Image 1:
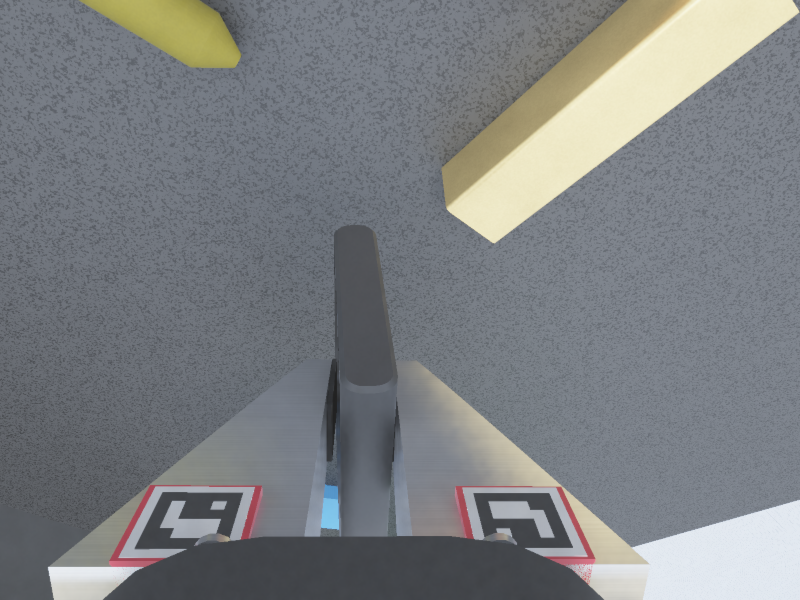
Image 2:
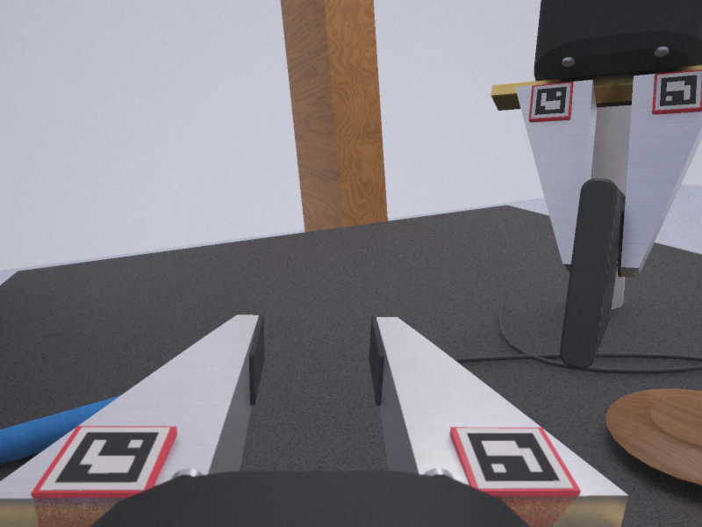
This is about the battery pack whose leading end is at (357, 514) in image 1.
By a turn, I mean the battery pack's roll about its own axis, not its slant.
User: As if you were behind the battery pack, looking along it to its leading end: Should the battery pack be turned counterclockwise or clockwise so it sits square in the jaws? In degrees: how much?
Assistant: 4.2 deg clockwise
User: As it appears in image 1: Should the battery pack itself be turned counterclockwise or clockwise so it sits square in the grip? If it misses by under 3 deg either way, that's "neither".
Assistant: Clockwise
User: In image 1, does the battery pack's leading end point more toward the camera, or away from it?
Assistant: Away
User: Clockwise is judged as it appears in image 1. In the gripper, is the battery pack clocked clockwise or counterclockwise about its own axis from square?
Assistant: Counterclockwise
